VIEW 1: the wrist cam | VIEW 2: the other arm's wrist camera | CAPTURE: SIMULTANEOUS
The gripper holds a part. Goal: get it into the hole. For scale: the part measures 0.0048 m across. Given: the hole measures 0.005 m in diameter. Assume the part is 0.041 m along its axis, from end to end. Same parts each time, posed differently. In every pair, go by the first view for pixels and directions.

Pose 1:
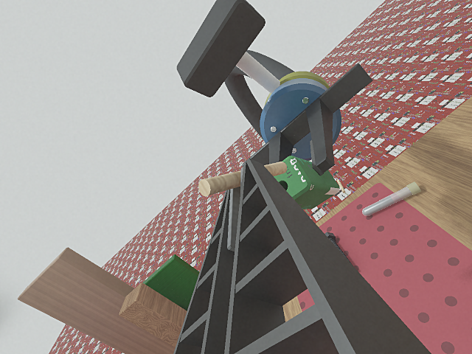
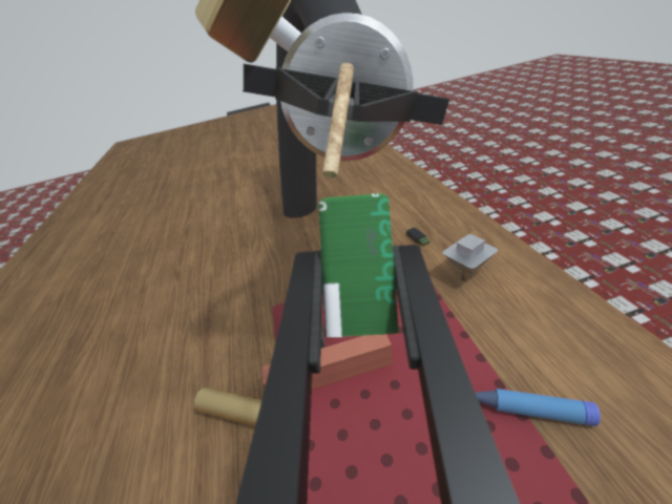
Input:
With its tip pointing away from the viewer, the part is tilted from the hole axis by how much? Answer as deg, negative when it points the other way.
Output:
-2
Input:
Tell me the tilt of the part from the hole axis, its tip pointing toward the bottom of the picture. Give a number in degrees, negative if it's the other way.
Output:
-14

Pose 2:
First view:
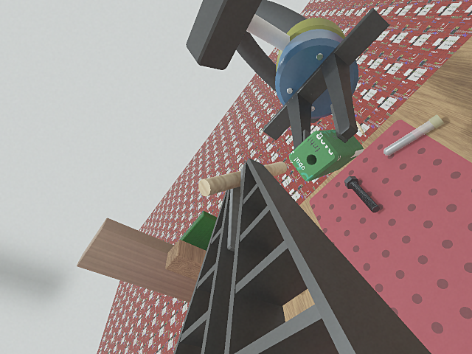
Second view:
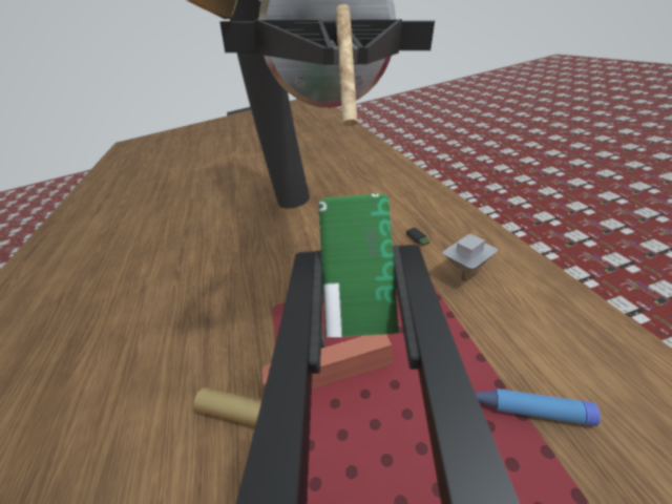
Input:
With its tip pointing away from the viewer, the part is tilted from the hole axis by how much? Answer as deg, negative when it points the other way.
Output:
0
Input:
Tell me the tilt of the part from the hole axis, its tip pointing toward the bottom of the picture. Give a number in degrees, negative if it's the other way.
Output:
0

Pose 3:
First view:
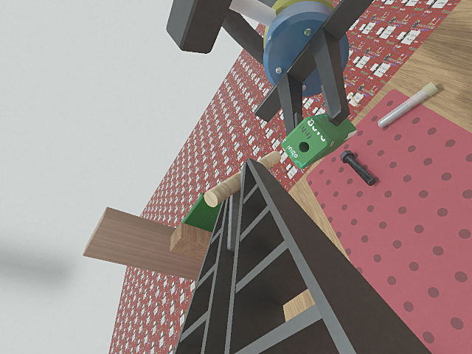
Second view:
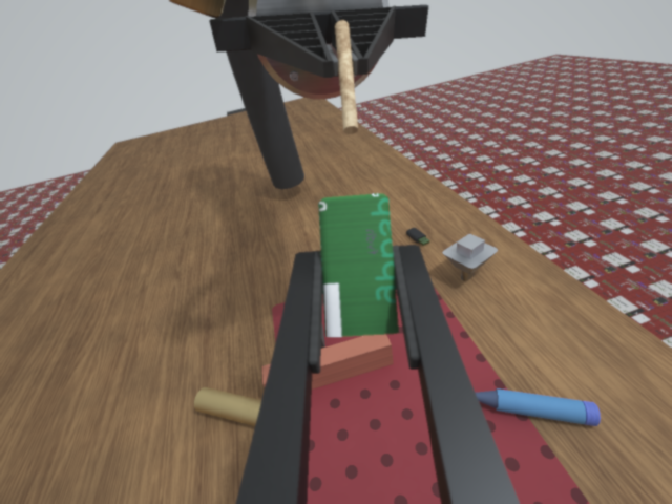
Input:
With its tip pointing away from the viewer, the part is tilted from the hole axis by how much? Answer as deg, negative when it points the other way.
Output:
+3
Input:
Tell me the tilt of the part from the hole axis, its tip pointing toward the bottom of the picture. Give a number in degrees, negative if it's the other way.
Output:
-6

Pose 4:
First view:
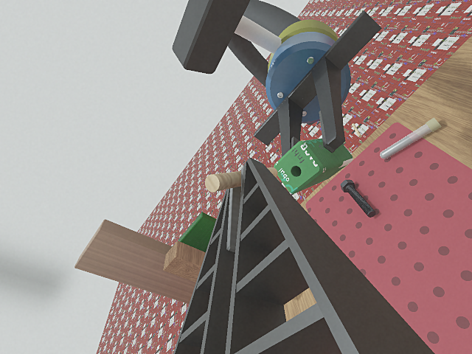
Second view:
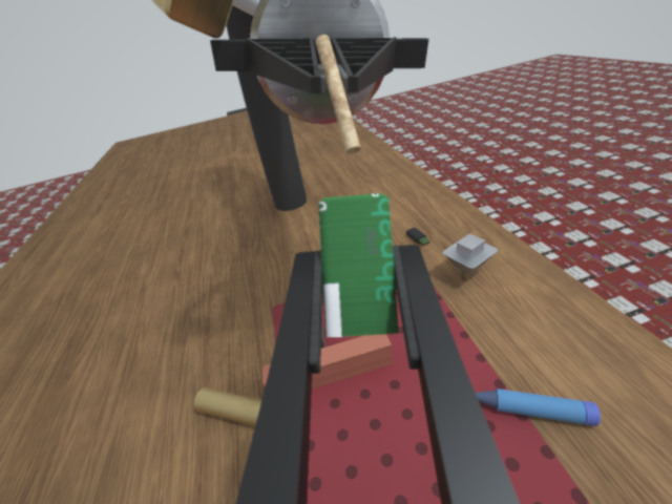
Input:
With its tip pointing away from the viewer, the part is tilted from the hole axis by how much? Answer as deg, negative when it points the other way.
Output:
+11
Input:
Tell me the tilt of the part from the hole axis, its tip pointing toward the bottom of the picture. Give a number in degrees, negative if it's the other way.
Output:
+2

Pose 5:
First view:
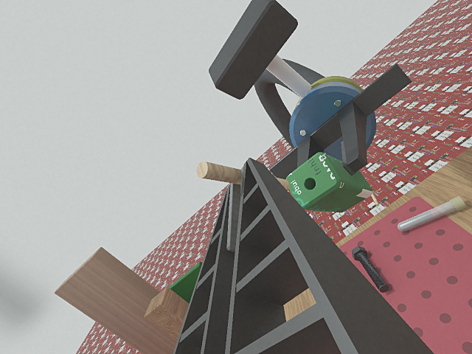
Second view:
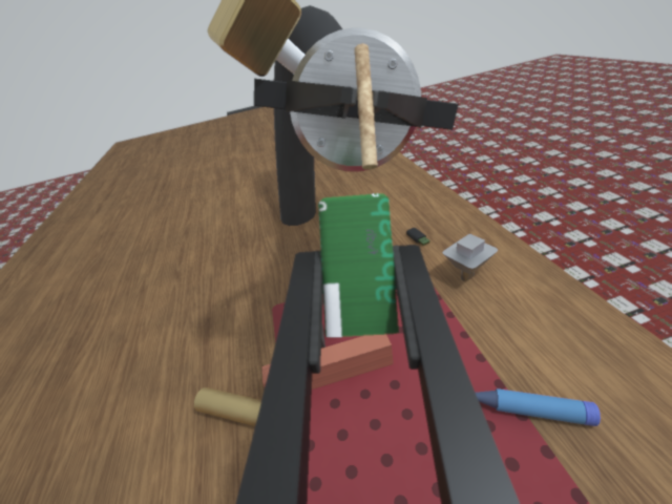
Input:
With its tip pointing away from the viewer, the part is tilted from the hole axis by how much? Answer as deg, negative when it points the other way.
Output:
0
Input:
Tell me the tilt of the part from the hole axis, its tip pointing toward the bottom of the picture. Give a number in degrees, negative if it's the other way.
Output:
0
